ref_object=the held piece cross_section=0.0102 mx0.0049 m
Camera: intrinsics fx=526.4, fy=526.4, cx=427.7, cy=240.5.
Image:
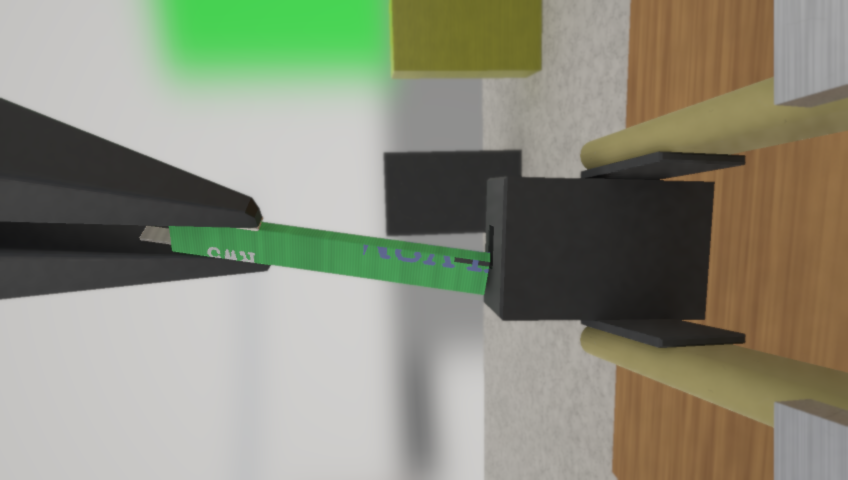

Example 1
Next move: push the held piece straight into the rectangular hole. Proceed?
Not yet. Swing the held piece's tail end 7° down in the image and 9° towards the camera, pivoting on its tip. Turn it 22° counterclockwise, as seen from its tail end. Move the held piece 0.68 cm up in the image and 0.07 cm towards the camera. Then slide it straight in.
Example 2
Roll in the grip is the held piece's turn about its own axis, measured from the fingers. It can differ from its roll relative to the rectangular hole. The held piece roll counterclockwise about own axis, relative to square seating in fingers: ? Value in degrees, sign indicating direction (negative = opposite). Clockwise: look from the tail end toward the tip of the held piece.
27
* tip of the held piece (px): (486, 274)
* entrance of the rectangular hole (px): (490, 246)
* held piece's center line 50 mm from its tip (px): (291, 246)
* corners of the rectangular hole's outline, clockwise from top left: (489, 224), (493, 226), (492, 268), (487, 265)
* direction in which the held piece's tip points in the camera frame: [0.99, 0.14, -0.05]
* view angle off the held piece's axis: 86°
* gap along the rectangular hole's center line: 0.08 cm
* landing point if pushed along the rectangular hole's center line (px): (490, 274)
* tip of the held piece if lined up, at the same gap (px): (487, 246)
